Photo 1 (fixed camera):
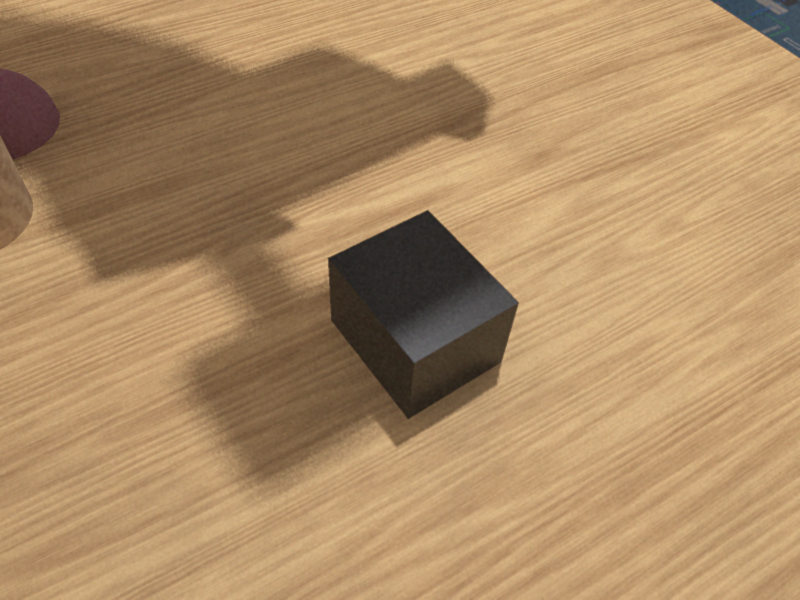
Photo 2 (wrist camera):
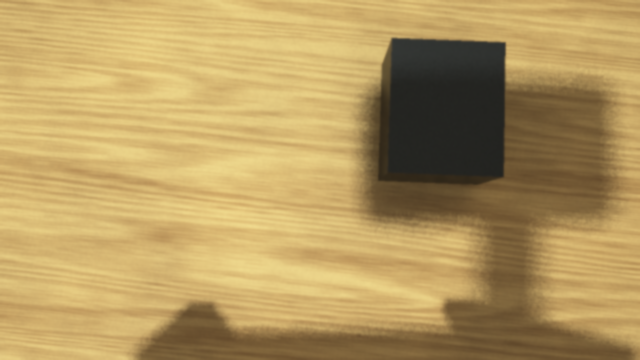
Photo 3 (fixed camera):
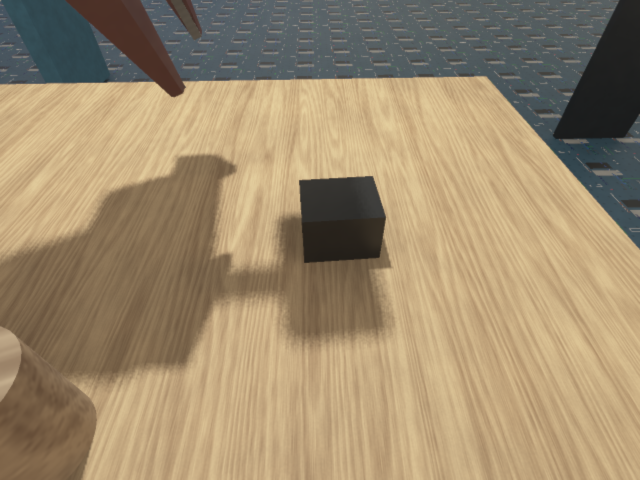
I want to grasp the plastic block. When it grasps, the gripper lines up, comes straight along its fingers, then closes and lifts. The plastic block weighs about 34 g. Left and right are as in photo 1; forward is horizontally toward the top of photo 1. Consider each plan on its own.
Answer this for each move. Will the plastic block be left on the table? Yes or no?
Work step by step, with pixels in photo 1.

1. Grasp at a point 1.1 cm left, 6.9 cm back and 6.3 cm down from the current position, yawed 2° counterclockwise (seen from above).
Open fingertips: (278, 328) and (464, 216)
Their height above the table: 1.7 cm
Way in: clear.
The fingers overlap it by 1.2 cm from their tips.
Width at the pads: 3.3 cm
Once gripped, the pads press on it head-on.
Weight: about 34 g
Center of mass: (418, 312)
The pads can hold that.
Answer: No

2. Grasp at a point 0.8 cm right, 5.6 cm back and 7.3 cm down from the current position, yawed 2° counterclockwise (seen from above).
Open fingertips: (352, 312) and (516, 209)
Their height above the table: 0.7 cm
Way in: a finger hits the plastic block at (328, 259).
Answer: Yes

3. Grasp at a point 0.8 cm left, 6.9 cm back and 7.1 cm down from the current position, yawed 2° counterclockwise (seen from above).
Open fingertips: (292, 345) and (470, 234)
Their height above the table: 0.9 cm
Way in: clear.
The fingers overlap it by 2.0 cm from their tips.
Width at the pads: 3.3 cm
Once gripped, the pads press on it head-on.
Weight: about 34 g
Center of mass: (418, 312)
The pads can hold that.
Answer: No
